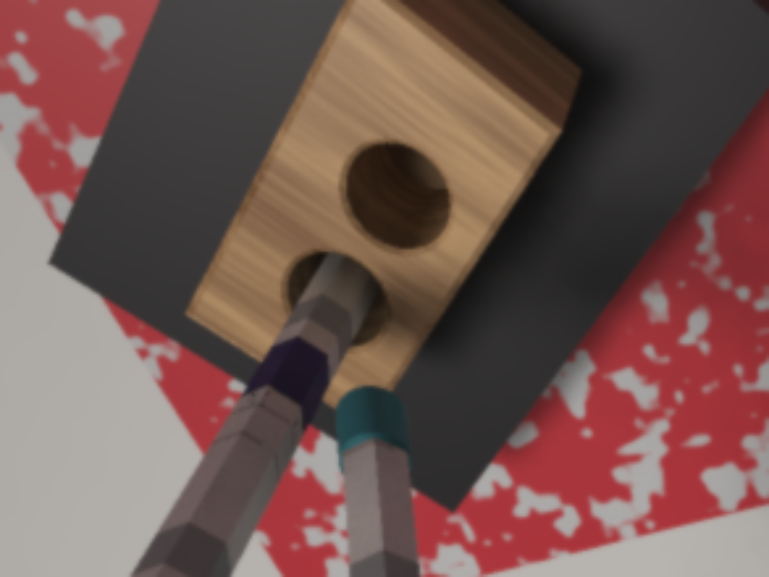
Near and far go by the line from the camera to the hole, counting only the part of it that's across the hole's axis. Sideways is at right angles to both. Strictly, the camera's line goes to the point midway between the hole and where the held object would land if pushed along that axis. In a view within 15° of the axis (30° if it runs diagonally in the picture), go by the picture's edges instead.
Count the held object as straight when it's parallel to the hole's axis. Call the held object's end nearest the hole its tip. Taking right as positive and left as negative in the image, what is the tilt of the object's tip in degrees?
-16°

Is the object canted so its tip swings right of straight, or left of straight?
Left

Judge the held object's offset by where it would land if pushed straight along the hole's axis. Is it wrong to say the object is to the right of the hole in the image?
No

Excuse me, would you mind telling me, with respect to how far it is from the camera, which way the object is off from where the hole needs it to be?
Too far from the camera

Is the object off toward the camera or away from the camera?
away from the camera
